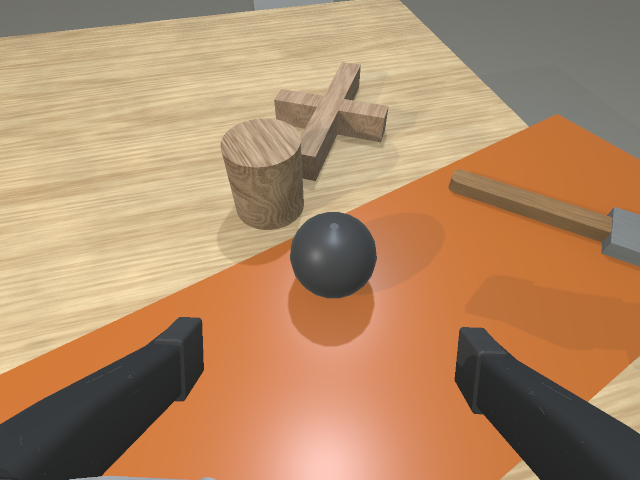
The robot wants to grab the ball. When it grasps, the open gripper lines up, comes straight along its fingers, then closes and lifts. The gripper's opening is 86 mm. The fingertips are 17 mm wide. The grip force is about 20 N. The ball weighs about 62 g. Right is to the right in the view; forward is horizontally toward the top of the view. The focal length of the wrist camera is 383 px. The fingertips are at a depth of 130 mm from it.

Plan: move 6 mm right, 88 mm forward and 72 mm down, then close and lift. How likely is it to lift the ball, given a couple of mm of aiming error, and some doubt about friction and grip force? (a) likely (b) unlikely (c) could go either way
b
